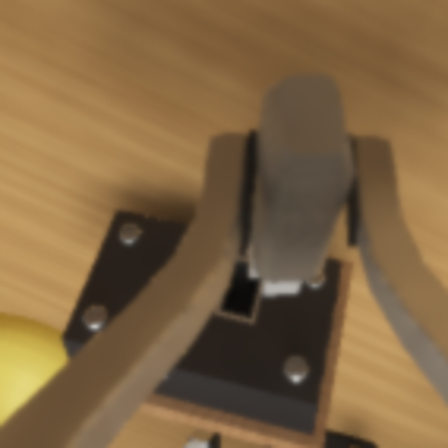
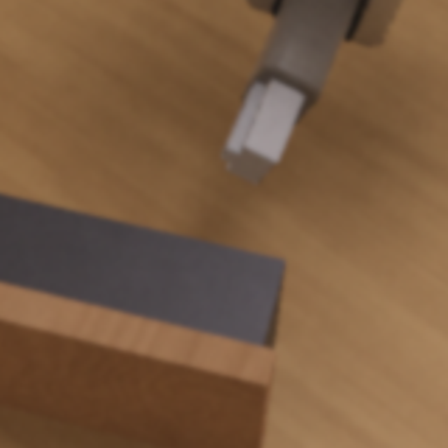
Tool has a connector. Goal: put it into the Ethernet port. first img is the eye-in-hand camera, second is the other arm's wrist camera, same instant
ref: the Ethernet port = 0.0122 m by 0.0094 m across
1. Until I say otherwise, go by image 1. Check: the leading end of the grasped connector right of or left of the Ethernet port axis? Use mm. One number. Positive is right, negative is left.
7
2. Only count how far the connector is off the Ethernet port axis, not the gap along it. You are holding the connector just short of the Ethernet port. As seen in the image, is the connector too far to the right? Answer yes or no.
Yes
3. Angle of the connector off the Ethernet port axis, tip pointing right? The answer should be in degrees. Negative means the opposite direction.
-4
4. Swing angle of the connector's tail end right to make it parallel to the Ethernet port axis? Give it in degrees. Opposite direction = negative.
-4
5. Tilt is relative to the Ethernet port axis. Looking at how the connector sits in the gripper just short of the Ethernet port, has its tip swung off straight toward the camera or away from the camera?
Its tip has swung 8° away from the camera.
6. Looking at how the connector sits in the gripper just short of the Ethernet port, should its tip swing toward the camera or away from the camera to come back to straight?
Its tip should swing 8° toward the camera.
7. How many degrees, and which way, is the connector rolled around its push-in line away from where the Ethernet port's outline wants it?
19° counterclockwise.
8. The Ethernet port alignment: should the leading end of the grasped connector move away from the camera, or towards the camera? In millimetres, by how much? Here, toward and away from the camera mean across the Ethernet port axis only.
Away, 8 mm
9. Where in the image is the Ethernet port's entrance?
(242,288)
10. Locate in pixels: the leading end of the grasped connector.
(277,262)
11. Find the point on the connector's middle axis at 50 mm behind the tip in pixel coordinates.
(306,135)
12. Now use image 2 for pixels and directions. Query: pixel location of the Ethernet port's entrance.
(166,287)
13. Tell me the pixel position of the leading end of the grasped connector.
(250,166)
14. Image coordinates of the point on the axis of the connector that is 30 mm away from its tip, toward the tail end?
(304,37)
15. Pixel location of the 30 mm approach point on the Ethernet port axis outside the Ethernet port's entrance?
(211,152)
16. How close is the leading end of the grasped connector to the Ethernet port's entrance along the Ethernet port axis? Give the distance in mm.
25 mm
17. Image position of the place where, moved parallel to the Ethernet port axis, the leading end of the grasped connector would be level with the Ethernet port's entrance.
(214,283)
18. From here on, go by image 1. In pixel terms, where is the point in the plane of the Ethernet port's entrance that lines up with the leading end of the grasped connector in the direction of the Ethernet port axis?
(275,323)
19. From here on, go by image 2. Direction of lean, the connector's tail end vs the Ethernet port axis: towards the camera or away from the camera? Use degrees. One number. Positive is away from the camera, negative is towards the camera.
-7
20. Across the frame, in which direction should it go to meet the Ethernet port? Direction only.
left
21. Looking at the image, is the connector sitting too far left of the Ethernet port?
No
